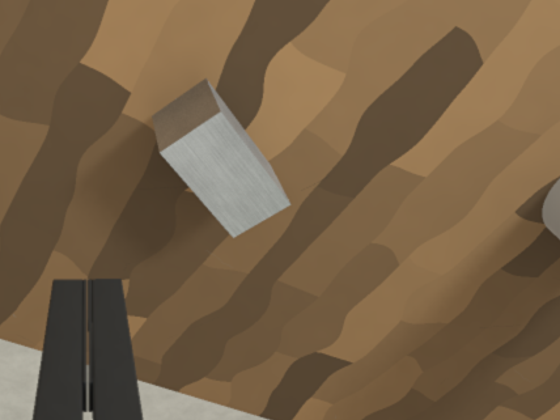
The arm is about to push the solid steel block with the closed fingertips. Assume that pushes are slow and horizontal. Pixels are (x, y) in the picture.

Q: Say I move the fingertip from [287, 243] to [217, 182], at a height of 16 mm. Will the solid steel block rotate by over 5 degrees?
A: Yes.
